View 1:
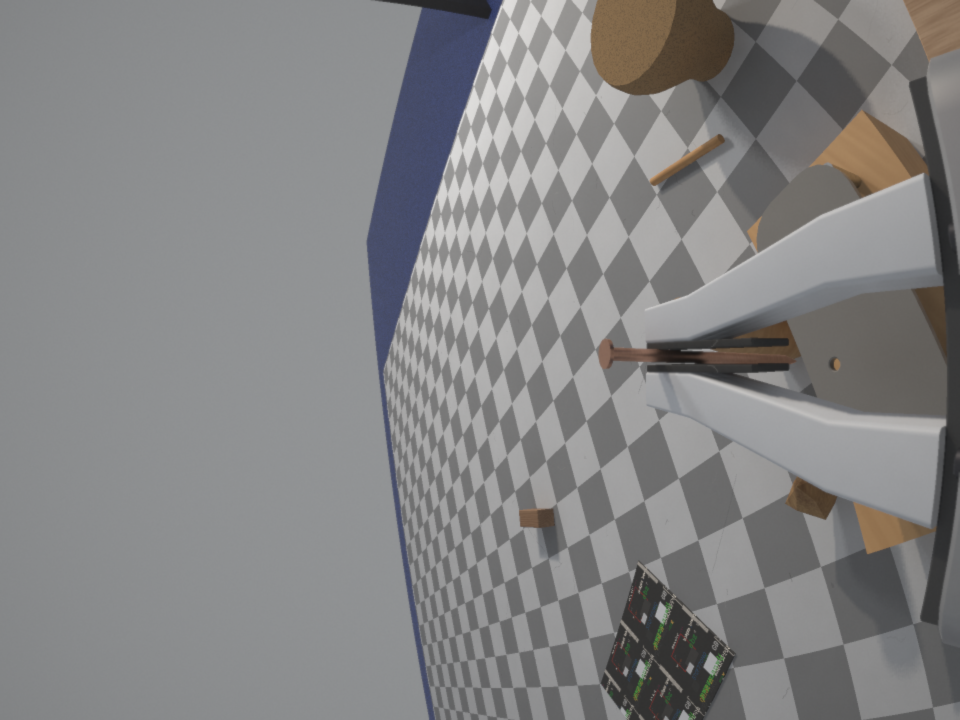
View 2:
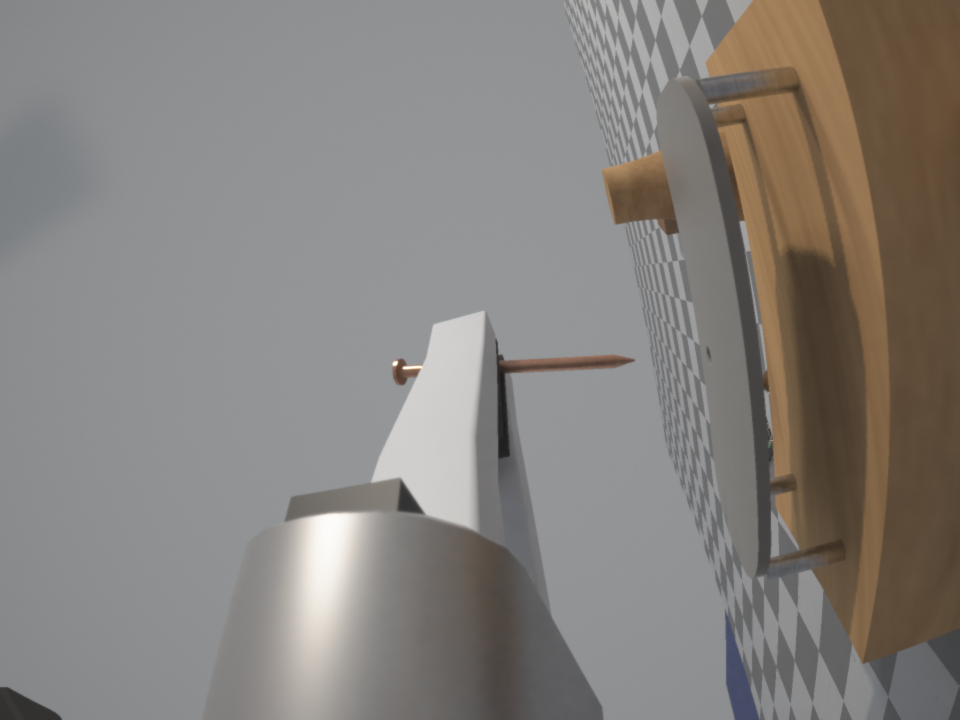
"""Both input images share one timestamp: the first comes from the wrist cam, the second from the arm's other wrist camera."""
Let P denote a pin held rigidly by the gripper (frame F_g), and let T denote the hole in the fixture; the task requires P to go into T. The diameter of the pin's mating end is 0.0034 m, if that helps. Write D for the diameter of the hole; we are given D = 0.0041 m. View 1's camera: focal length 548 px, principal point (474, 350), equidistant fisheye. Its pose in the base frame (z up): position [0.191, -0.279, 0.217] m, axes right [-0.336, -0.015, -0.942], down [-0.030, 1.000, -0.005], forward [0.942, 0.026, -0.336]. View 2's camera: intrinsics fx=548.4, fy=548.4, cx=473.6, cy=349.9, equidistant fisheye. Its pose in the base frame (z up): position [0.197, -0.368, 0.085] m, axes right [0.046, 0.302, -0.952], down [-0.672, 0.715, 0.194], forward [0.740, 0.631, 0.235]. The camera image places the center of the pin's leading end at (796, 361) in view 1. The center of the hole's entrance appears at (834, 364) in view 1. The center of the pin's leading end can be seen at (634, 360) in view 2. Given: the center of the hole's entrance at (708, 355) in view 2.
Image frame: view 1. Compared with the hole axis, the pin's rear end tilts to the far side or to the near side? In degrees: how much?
10° to the far side
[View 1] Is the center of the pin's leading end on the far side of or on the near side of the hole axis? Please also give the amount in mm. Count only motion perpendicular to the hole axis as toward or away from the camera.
3 mm to the far side
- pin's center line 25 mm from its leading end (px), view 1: (732, 358)
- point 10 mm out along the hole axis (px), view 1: (817, 364)
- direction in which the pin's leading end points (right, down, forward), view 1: [0.98, 0.04, 0.17]
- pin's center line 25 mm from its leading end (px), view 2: (536, 365)
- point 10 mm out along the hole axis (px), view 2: (669, 363)
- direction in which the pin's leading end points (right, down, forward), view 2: [0.94, -0.06, -0.34]
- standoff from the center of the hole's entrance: 18 mm
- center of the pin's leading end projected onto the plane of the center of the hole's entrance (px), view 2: (706, 345)
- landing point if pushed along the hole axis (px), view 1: (828, 360)
